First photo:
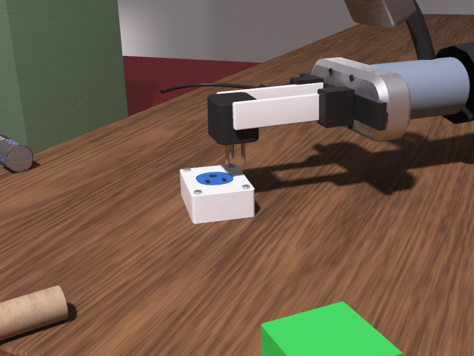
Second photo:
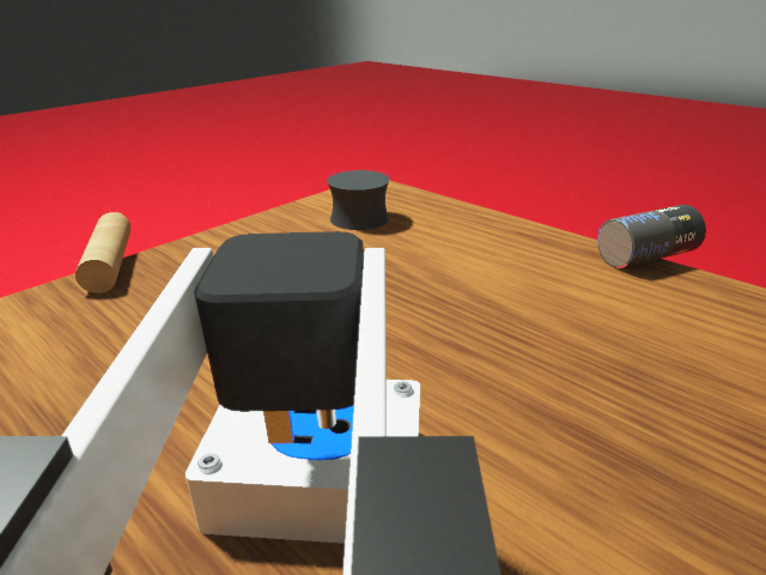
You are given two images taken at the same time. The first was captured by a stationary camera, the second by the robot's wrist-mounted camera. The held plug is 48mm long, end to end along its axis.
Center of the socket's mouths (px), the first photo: (214, 178)
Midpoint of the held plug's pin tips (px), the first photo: (233, 159)
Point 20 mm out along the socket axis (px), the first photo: (213, 153)
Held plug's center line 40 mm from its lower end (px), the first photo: (232, 108)
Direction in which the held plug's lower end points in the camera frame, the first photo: [0.01, 0.93, 0.36]
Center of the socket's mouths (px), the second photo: (320, 425)
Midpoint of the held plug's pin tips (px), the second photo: (304, 424)
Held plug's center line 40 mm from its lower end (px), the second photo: (288, 291)
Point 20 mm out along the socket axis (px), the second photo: (315, 370)
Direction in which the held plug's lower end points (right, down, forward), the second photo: [0.03, 0.87, 0.49]
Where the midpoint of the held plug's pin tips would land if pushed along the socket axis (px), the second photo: (308, 462)
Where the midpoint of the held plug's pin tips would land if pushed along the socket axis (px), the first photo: (233, 176)
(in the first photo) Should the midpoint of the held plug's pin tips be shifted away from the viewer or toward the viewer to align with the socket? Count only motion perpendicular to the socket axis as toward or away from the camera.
Toward
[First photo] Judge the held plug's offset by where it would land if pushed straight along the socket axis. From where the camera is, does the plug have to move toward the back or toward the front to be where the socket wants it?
front
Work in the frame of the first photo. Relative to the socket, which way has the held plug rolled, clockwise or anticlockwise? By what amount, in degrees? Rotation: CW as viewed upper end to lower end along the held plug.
Anticlockwise, 5°
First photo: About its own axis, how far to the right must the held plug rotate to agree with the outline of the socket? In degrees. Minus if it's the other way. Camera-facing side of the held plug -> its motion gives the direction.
-5
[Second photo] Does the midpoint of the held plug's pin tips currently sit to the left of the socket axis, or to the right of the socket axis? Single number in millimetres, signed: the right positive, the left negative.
-4
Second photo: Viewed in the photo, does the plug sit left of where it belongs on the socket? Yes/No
Yes
